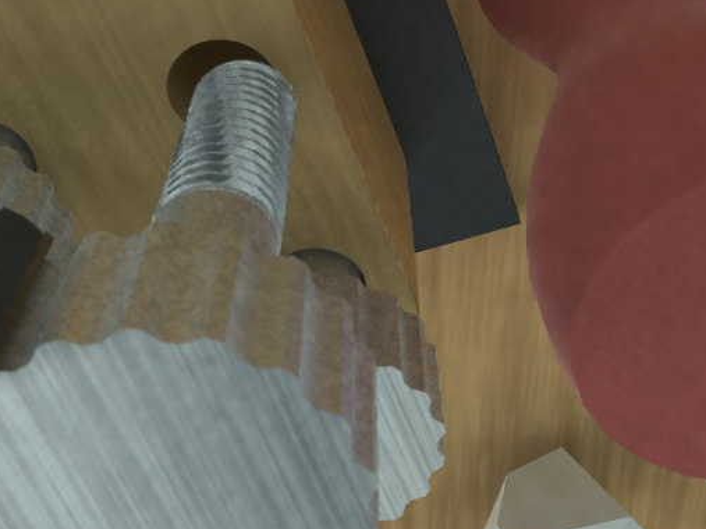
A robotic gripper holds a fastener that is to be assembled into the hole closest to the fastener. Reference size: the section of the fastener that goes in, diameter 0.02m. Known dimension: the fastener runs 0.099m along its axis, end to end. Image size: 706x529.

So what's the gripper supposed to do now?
Swing the fastener's back end 4 degrees away from the viewer, pivoting on its tip. Shift the fastener 5 mm to the left. Then guide it straight in.
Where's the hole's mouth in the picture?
(222, 89)
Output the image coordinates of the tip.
(245, 105)
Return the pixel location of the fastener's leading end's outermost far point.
(238, 147)
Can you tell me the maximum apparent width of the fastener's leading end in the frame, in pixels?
97
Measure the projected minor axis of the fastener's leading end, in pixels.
86
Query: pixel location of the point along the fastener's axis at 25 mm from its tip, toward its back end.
(230, 171)
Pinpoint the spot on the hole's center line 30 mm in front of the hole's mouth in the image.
(206, 178)
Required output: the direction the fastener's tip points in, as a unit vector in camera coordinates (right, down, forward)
[0.02, -0.41, 0.91]
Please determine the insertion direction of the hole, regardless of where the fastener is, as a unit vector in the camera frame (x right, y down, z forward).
[0.00, -0.48, 0.88]
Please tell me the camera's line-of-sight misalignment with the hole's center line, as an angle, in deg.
30
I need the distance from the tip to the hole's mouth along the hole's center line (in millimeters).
5
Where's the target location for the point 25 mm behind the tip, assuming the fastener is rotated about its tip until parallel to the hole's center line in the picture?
(234, 181)
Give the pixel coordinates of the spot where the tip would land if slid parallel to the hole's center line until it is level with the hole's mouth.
(247, 92)
